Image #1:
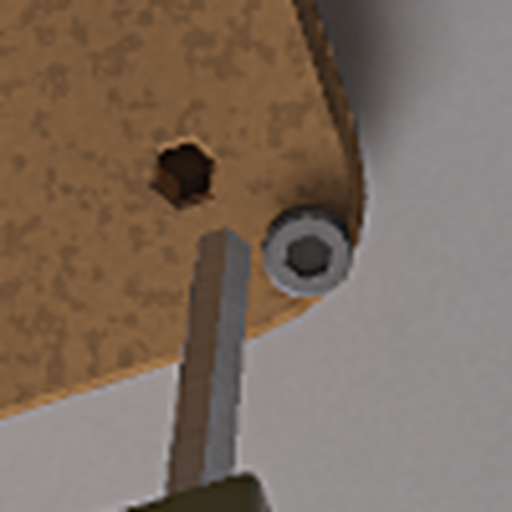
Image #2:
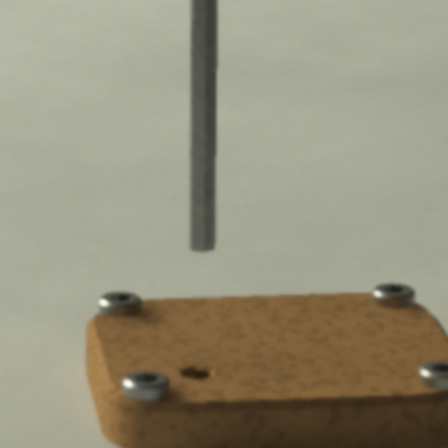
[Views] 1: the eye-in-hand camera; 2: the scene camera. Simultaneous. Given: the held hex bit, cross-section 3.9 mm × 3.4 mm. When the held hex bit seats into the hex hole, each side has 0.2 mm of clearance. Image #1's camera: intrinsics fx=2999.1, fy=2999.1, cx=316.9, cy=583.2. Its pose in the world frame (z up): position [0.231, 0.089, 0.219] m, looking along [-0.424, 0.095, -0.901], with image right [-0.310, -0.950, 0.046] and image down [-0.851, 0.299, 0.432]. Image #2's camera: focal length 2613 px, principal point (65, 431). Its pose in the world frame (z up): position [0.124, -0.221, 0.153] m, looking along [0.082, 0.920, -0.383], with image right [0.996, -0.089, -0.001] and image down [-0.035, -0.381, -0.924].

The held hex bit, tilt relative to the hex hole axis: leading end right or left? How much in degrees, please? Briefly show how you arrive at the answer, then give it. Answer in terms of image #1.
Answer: Leading end at (222, 254)
30 mm back along its center line: (201, 453)
If it were straight, that would be at (232, 442)
The difference has a component of 31.4 px left
At about 18.83 px/mm, that's 31.4 / 18.83 = 1.7 mm
Its tail end leans asin(1.7 / 30) = 3° that way, so its leading end points right
Answer: 3° right
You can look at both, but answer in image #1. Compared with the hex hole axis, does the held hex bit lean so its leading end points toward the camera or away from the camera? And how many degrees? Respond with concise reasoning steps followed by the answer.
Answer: If it were straight, the held hex bit would be seen about 19° from end-on
It's seen about 21° from end-on
Its tail end leans 21 - 19 = 2° away from the camera, so its leading end points toward the camera
Answer: 2° toward
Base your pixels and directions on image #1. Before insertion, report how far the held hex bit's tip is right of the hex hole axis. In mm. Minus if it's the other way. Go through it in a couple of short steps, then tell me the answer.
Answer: Leading end at (222, 254), hex hole at (185, 173)
Gap along the axis ≈ 18.5 mm
Pushed straight in, it lands at (217, 163)
Its miss has a component of 32.9 px right
Scale that way ≈ 14.78 px/mm
Offset = 32.9 / 14.78 = 2.2 mm
Answer: +2.2
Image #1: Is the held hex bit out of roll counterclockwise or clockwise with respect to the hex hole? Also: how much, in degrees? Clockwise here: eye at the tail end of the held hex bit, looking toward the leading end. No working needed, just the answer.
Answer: 0°
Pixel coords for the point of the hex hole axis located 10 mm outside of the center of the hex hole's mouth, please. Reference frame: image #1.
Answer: (186, 221)
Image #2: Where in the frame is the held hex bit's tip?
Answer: (201, 249)
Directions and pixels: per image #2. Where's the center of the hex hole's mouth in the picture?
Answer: (197, 372)
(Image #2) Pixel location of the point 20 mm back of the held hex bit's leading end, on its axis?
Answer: (203, 100)
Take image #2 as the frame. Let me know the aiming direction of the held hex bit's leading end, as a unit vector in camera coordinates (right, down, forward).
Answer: [0.01, 0.94, 0.33]
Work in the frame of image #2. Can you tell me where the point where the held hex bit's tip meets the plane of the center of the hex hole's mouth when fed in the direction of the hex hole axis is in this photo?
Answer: (199, 379)
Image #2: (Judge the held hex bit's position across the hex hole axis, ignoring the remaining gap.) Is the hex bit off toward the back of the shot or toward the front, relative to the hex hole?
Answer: Toward the front
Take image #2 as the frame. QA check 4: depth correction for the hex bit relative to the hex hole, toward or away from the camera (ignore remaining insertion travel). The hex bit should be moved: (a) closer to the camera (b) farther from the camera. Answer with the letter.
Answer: b
